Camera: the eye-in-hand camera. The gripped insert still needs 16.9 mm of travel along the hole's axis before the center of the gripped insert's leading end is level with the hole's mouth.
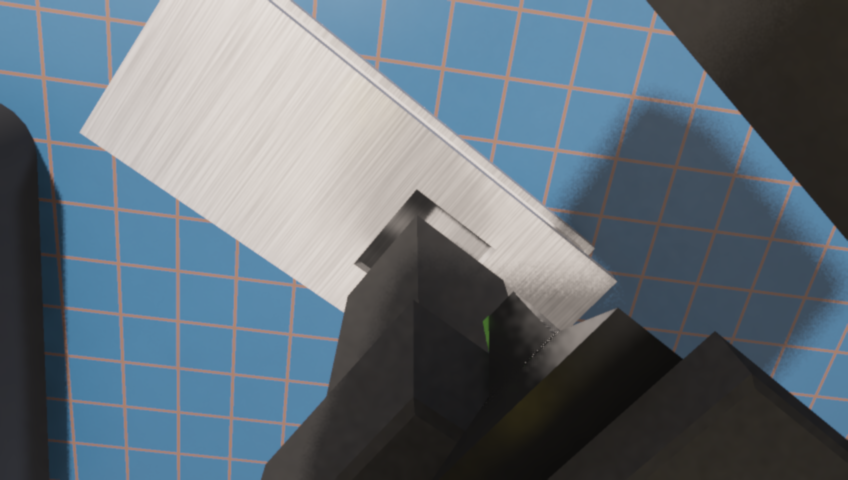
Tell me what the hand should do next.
It's lined up and straight, so slide it straight in.
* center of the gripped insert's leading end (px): (425, 288)
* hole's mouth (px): (424, 256)
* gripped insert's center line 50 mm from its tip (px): (431, 441)
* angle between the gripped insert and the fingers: 0°
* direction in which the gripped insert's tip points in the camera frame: [-0.02, -0.38, 0.93]
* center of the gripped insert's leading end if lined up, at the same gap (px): (425, 288)
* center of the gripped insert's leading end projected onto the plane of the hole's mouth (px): (424, 256)
